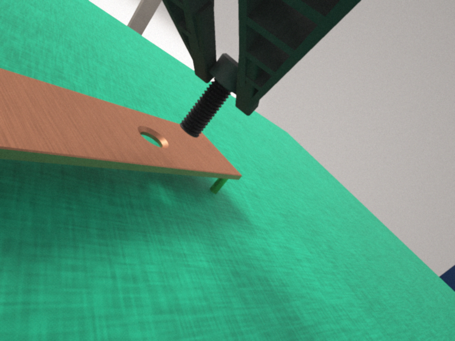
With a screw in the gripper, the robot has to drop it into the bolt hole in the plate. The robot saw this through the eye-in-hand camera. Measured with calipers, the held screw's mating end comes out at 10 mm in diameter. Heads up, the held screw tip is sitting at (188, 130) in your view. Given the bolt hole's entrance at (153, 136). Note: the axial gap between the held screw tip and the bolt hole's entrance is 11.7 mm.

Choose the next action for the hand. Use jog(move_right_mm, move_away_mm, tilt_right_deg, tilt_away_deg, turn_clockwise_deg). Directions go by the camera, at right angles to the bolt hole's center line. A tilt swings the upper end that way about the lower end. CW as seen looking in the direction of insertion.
jog(-10.8, 0.4, -2, 1, 0)
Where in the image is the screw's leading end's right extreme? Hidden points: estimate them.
(197, 137)
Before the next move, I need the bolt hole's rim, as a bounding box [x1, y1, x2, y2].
[142, 128, 164, 145]
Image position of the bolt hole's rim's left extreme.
(142, 129)
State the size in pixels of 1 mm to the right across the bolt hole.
2.4
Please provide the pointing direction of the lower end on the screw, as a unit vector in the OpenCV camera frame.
[-0.62, 0.72, 0.31]
